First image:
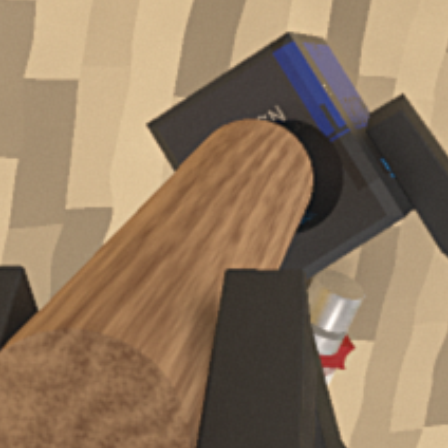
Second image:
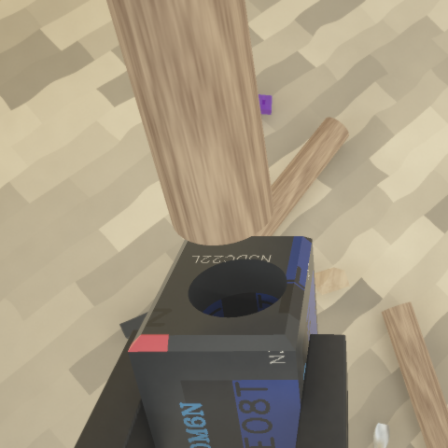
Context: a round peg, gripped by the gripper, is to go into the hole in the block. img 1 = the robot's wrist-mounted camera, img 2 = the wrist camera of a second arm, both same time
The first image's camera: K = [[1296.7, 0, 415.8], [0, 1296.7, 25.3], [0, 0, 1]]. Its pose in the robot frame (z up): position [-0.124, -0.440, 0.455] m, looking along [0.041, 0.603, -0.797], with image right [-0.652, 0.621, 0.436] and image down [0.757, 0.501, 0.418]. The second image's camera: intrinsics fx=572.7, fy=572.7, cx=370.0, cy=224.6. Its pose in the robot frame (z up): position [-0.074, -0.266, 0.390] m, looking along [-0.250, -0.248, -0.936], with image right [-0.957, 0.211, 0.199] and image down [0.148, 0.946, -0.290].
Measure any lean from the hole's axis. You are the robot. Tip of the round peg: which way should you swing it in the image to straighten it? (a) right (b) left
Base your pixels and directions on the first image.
a
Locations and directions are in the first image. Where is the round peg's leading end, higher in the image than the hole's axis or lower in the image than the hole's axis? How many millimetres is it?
higher, 1.0 mm
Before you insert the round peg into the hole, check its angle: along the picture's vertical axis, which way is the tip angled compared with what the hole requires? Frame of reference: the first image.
Up
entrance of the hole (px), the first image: [286, 176]
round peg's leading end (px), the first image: [252, 178]
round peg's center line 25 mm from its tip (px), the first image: [229, 212]
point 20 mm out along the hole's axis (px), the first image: [263, 185]
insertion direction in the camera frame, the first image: [0.11, 0.04, 0.99]
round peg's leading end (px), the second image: [223, 211]
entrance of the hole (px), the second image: [238, 286]
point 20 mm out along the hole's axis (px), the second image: [227, 209]
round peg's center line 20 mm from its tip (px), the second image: [206, 130]
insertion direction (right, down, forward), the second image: [0.00, 0.86, 0.51]
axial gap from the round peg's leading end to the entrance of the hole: 18.1 mm
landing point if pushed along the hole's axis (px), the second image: [233, 280]
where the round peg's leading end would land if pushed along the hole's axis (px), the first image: [274, 171]
